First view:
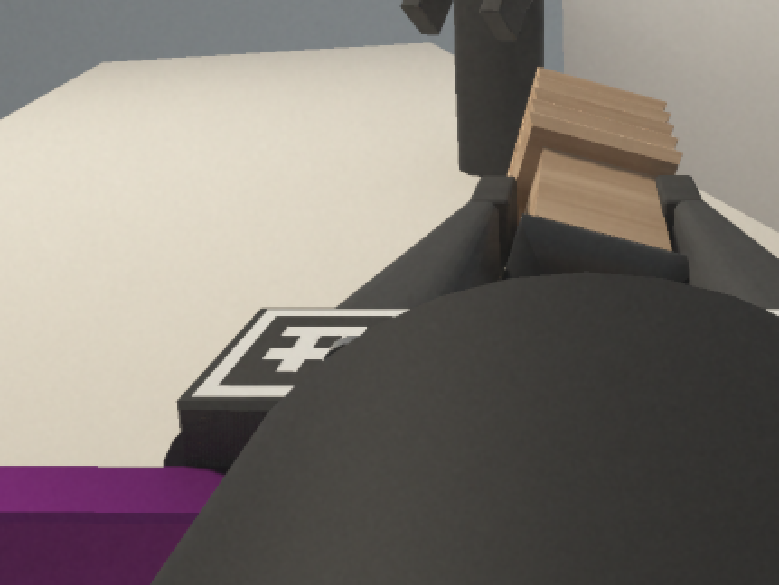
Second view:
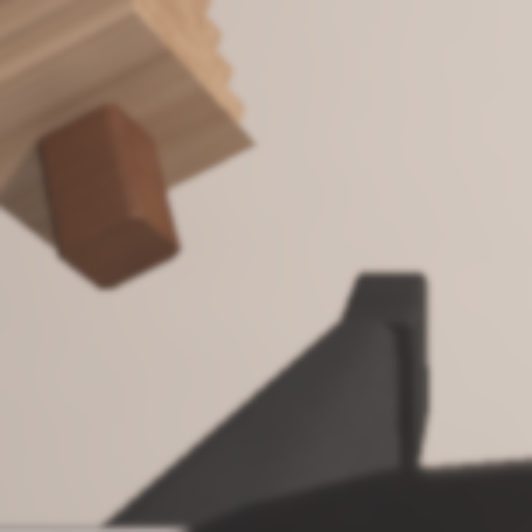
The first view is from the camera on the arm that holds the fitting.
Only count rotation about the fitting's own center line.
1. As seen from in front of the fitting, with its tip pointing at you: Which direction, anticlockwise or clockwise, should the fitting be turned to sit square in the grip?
Clockwise
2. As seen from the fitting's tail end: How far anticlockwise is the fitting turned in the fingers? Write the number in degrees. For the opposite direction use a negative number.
-17
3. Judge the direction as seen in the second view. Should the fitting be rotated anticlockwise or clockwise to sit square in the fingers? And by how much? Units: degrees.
Clockwise, 17°
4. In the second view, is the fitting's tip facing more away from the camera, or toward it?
Toward
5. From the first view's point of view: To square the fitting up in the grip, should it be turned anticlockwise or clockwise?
Anticlockwise
